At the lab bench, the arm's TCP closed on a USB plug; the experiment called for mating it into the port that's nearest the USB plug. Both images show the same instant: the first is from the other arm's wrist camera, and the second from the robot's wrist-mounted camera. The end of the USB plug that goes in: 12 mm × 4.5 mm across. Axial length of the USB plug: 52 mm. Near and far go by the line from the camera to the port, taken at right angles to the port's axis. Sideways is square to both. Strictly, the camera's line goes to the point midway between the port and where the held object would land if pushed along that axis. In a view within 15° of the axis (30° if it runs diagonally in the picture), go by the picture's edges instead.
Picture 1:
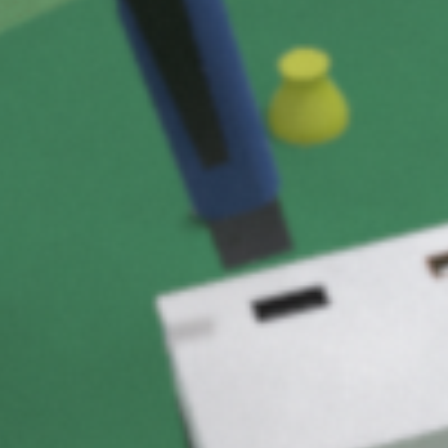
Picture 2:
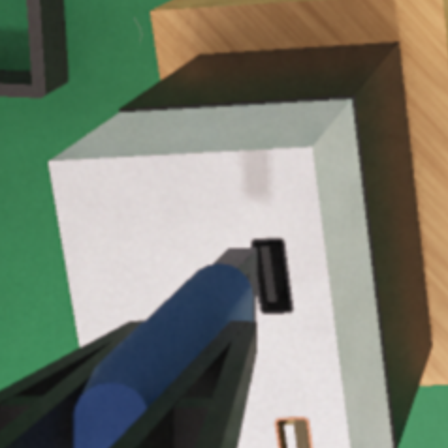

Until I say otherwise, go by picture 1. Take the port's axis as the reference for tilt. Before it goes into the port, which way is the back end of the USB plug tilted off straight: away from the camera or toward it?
The back end is tilted 4° away from the camera.
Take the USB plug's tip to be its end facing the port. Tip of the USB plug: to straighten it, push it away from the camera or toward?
Away
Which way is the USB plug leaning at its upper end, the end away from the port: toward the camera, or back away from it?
Back away from it
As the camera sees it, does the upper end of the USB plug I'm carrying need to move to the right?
Yes
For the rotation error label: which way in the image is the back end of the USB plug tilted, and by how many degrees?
Left, 10°
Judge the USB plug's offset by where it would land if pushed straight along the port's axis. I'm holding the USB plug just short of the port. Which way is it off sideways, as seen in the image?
Left.
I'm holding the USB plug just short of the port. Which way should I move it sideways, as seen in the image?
Right.
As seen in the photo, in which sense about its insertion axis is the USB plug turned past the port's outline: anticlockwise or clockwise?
clockwise
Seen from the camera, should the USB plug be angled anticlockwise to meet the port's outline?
Yes
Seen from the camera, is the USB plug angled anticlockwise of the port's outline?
No
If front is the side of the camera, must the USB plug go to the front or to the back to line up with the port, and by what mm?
To the back, 1 mm.
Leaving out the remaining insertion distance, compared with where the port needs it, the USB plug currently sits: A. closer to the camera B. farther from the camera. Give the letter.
A
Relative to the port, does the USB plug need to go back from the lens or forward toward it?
Back from the lens, 1 mm.
